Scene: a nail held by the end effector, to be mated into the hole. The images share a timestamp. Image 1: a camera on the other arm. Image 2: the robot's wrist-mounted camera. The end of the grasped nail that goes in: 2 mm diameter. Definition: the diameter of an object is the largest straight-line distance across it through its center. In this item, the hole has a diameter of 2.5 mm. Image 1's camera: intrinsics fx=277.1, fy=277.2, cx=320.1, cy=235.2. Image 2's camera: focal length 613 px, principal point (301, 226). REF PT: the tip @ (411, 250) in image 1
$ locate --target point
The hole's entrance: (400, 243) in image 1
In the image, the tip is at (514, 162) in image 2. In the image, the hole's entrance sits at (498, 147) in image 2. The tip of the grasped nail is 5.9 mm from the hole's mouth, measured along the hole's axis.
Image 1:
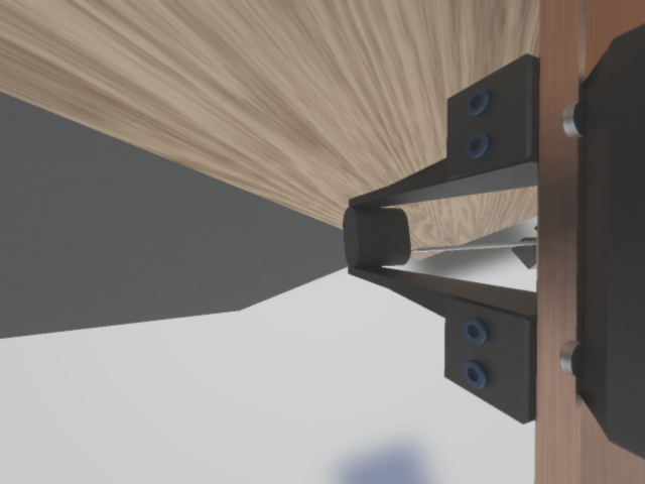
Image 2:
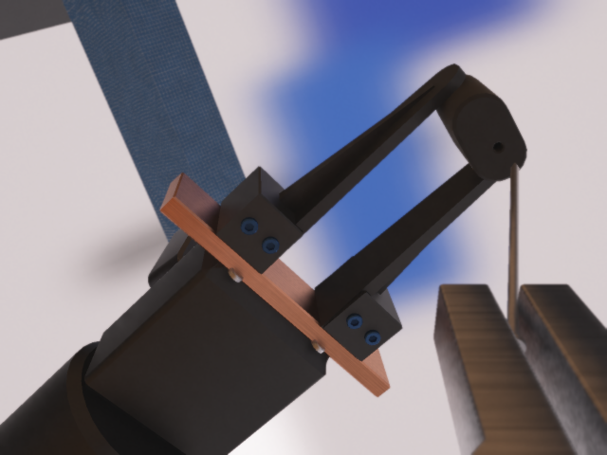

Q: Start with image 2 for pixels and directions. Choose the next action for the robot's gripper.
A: Swing the nail's tail end 16° to the right and 10° toward the top of the picture, pivoting on its tip. Move the nail 2.6 mm to the left and 2.0 mm toward the top of the picture. Then push it straight in.
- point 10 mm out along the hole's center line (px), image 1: (420, 243)
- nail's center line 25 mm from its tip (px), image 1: (469, 247)
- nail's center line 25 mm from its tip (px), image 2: (514, 219)
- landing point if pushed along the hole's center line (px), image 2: (507, 155)
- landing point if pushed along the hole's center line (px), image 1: (400, 250)
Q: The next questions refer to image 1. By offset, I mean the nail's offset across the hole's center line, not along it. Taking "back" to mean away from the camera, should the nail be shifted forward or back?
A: forward
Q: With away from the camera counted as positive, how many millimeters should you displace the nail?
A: -0.6 mm
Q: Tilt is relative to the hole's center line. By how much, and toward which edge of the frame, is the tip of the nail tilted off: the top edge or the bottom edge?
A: 3° toward the bottom edge
